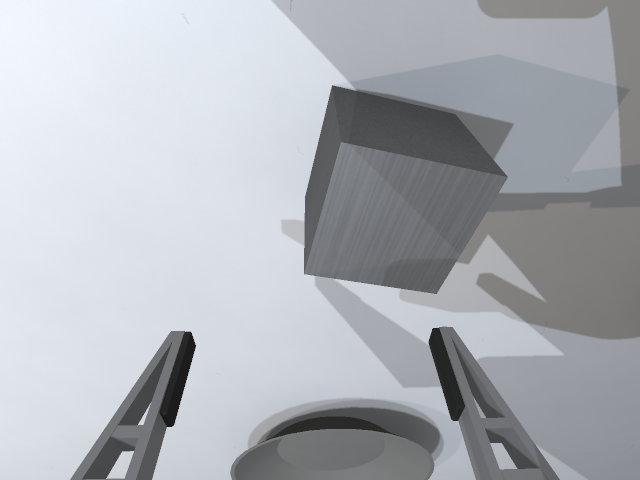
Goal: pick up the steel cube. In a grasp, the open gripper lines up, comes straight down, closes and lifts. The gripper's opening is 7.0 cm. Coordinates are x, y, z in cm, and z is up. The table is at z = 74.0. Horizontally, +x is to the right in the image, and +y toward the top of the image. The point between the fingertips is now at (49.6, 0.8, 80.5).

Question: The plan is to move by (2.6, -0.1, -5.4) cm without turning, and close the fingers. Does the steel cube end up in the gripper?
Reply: No.

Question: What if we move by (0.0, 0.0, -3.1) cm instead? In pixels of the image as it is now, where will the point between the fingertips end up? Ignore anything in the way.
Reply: (312, 265)

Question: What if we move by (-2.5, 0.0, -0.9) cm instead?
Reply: (233, 315)

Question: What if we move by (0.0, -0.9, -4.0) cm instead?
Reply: (312, 267)

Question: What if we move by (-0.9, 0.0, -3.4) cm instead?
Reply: (288, 259)

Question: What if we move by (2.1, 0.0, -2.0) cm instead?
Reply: (372, 286)

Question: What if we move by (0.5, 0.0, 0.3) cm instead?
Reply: (329, 345)

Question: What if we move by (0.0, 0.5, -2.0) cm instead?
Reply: (312, 277)
